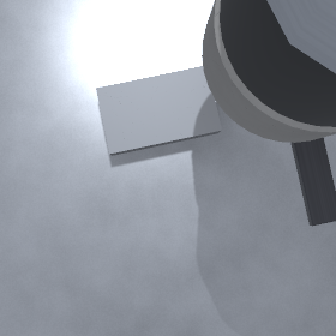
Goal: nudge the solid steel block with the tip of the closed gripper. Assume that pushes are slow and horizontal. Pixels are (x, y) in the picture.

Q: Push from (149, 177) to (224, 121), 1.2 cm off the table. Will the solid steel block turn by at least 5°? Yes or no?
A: Yes
